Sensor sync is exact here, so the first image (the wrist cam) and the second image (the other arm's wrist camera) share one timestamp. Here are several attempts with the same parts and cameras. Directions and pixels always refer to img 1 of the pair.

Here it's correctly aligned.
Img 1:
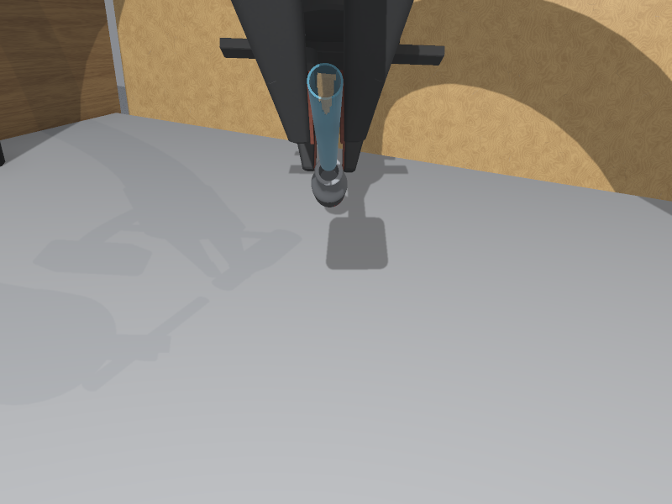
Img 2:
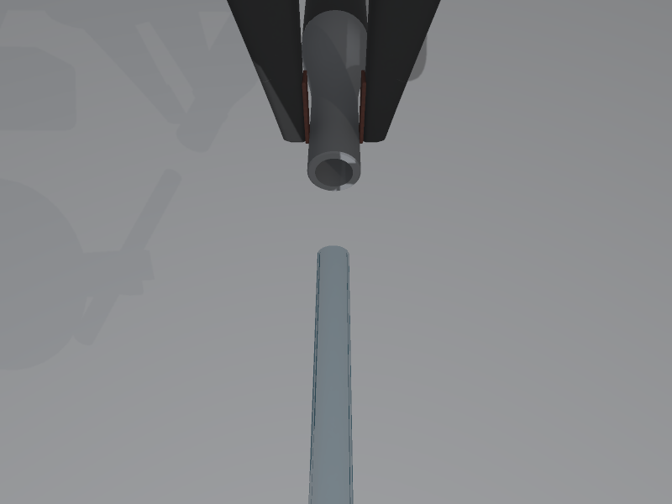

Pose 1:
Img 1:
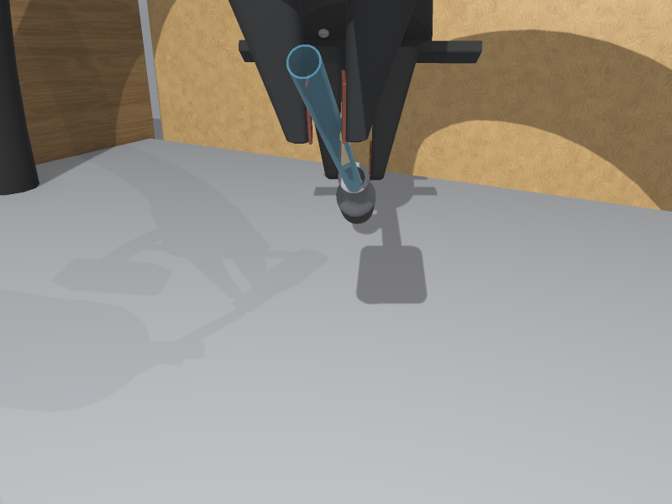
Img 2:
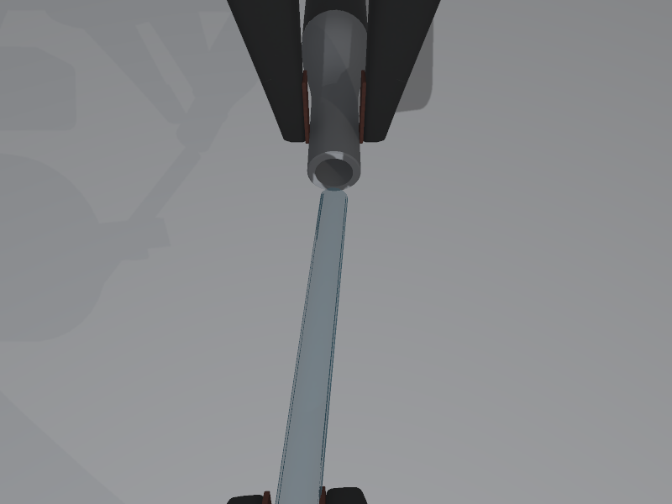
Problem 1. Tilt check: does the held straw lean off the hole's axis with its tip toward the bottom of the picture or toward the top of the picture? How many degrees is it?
Down, 4 degrees
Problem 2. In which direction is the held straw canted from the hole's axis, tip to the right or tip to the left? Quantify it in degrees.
Right, 4 degrees
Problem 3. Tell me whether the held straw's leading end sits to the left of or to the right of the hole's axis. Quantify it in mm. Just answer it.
0.0 mm
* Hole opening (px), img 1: (353, 177)
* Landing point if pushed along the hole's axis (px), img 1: (353, 184)
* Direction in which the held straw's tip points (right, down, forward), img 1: [0.13, 0.08, 0.99]
